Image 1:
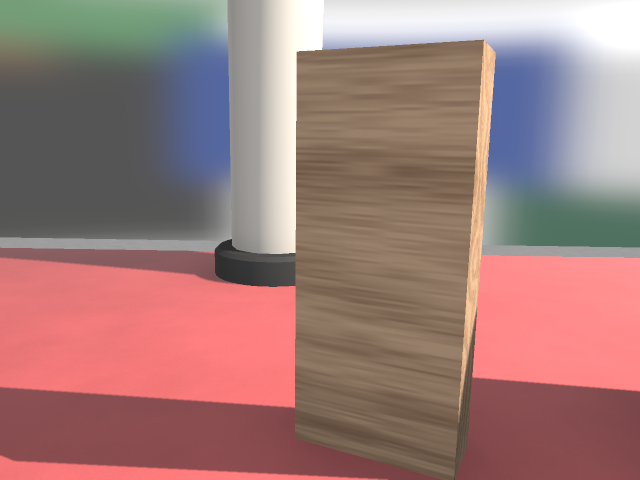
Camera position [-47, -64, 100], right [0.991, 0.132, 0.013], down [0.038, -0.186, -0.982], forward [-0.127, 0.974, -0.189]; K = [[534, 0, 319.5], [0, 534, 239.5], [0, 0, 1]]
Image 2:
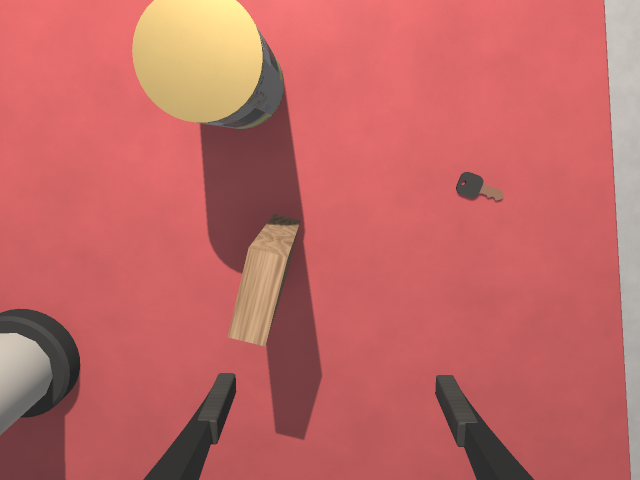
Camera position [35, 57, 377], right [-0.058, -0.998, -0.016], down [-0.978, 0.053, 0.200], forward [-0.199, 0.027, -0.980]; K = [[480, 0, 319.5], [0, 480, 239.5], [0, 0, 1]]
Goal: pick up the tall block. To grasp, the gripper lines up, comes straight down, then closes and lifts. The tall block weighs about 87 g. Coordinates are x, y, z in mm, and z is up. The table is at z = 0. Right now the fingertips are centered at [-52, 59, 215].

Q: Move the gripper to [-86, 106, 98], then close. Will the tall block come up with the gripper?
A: No

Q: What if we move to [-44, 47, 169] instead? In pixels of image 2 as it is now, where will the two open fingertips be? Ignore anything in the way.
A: [279, 316] and [439, 317]

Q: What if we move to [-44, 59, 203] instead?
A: [240, 350] and [428, 351]

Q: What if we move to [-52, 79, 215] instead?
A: [183, 385] and [381, 386]

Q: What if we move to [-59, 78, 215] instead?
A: [187, 403] and [384, 404]

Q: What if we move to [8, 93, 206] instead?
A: [133, 224] and [334, 225]

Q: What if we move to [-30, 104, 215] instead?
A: [107, 332] and [309, 333]

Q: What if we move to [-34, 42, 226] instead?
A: [274, 348] and [492, 350]
